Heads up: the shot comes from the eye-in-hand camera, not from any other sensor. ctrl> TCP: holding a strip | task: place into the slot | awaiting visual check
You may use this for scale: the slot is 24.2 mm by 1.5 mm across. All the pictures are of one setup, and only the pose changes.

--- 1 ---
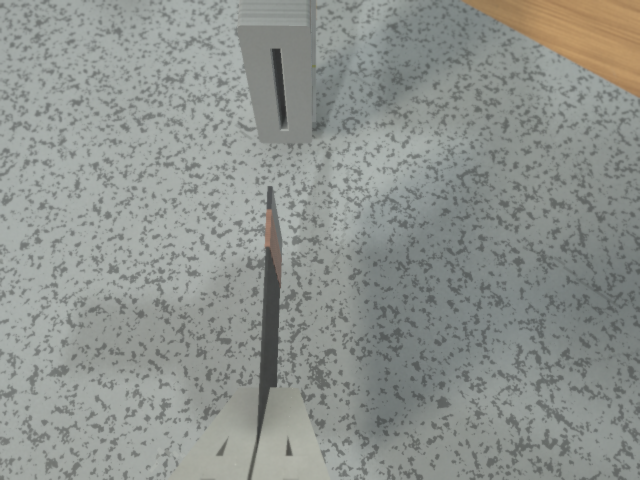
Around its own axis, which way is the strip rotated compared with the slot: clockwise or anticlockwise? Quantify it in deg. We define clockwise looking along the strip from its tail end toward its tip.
0°

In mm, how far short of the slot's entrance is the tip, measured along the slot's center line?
26.3 mm

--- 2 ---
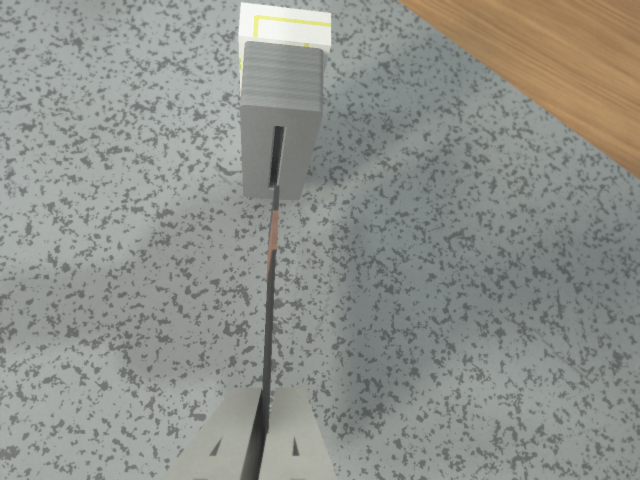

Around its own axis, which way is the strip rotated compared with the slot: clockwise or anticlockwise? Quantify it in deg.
0°

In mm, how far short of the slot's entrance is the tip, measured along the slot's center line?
9.7 mm
